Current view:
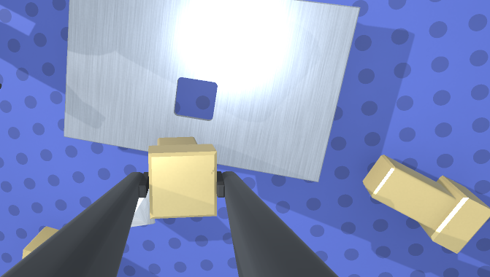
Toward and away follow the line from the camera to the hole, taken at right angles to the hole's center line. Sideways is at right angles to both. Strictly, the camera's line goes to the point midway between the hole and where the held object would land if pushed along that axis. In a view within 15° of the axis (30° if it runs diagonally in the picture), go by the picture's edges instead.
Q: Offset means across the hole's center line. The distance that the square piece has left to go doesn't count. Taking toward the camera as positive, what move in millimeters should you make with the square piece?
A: 23.0 mm

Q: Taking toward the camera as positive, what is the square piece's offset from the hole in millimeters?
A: -23.0 mm

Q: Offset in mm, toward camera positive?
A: -23.0 mm

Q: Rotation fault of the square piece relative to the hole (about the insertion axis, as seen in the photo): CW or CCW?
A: CCW

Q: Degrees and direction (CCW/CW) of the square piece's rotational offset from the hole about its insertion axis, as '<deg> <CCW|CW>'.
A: 8 CCW

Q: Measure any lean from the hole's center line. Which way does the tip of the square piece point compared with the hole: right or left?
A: Left

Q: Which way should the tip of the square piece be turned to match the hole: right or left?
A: Right

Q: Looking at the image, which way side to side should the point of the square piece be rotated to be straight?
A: Right

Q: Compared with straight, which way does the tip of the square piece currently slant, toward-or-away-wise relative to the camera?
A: Away from the camera

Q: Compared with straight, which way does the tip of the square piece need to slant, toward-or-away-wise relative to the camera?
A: Toward the camera

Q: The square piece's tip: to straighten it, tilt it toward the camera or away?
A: Toward, by 12°.
